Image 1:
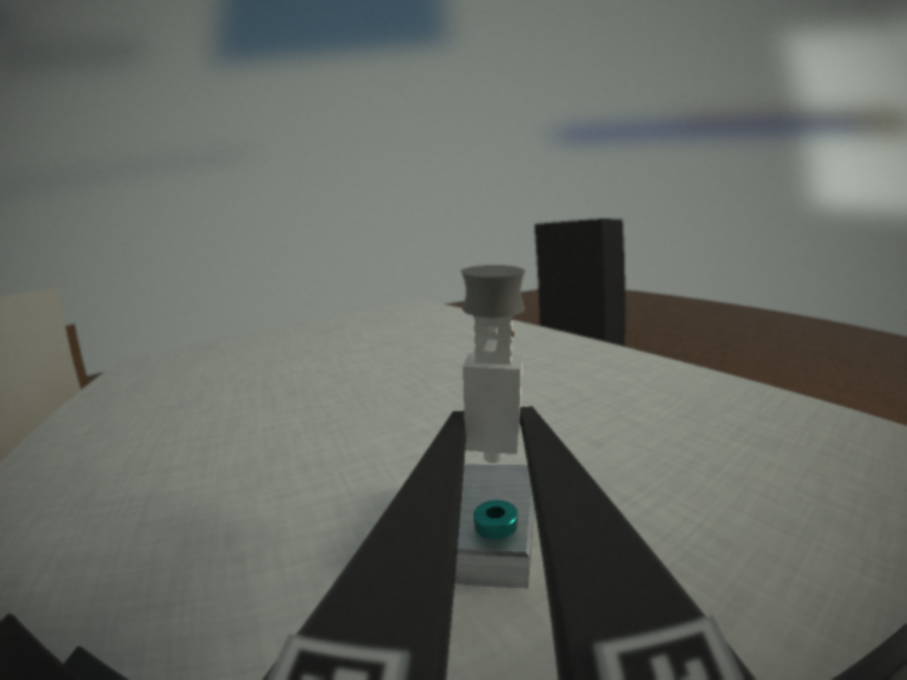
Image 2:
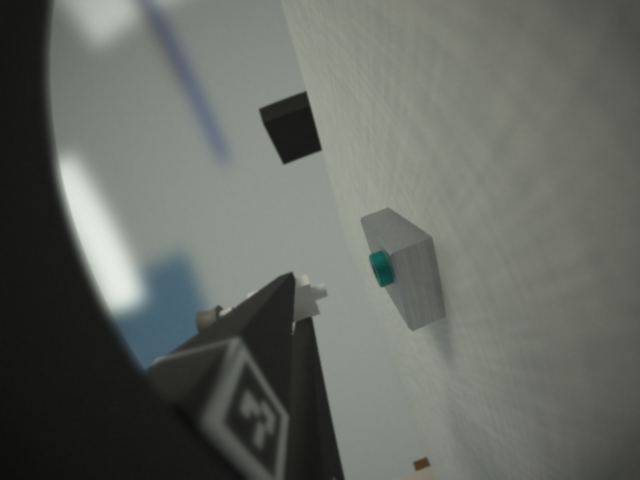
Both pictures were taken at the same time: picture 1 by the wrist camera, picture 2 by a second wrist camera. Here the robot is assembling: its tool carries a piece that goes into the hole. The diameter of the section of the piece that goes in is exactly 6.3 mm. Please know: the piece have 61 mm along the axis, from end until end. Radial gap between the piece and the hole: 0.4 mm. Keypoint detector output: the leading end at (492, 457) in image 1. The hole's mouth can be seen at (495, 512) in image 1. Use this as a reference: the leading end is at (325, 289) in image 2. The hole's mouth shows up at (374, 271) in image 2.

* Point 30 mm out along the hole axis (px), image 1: (491, 441)
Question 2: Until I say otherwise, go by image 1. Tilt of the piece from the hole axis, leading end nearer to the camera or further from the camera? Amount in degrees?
6.4° further
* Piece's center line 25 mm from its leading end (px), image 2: (273, 307)
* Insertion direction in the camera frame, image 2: [0.94, -0.35, -0.04]
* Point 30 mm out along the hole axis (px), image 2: (313, 294)
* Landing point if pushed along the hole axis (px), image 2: (374, 271)
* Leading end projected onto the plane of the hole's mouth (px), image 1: (495, 512)
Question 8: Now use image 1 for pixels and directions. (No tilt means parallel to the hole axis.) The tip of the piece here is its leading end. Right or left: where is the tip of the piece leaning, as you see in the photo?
left
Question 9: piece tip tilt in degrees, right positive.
-3.1
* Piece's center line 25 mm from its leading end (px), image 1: (493, 391)
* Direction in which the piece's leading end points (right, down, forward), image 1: [0.04, 0.93, 0.36]
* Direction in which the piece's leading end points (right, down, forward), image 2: [0.95, -0.32, 0.08]
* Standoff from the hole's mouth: 23.8 mm
